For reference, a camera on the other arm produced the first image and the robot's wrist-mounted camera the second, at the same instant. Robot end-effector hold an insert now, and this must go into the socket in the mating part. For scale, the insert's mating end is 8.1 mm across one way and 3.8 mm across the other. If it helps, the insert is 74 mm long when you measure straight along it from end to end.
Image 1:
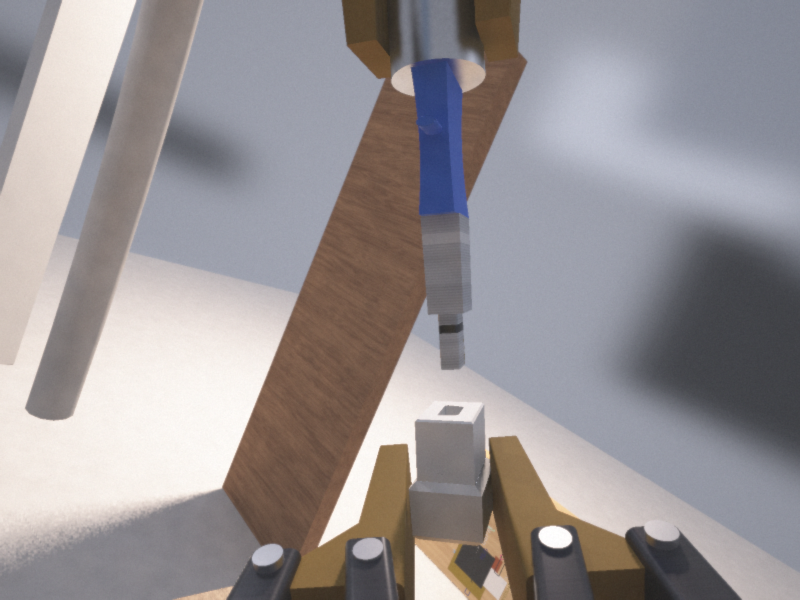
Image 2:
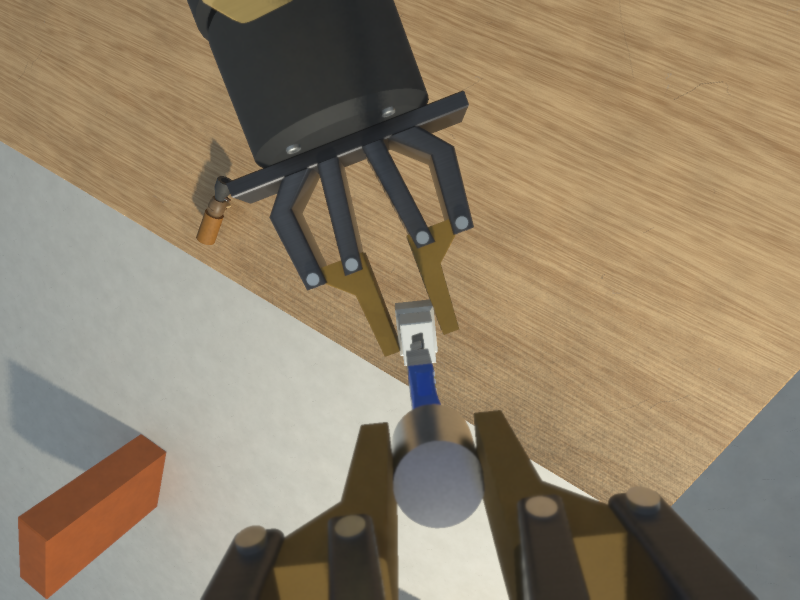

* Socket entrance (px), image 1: (451, 410)
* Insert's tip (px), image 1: (453, 366)
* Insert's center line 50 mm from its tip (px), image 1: (440, 120)
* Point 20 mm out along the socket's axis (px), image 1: (448, 314)
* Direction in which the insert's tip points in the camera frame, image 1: [0.06, 1.00, 0.04]
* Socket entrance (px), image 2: (418, 344)
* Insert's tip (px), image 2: (416, 351)
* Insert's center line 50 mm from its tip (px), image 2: (429, 426)
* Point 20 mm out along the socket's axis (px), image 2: (421, 366)
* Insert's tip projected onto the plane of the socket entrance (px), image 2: (415, 342)
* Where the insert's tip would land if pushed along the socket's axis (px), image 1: (455, 411)
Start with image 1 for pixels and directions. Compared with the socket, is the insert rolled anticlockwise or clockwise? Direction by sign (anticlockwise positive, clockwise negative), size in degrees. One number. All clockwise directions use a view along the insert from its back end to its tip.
0
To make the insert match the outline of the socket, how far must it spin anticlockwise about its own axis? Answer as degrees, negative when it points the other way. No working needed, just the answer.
0
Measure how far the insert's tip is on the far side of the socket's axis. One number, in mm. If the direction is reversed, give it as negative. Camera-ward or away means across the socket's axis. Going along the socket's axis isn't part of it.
-1.0
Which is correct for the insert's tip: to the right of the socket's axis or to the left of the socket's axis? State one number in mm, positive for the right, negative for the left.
+0.8
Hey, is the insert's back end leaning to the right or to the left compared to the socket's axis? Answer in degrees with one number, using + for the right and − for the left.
-1
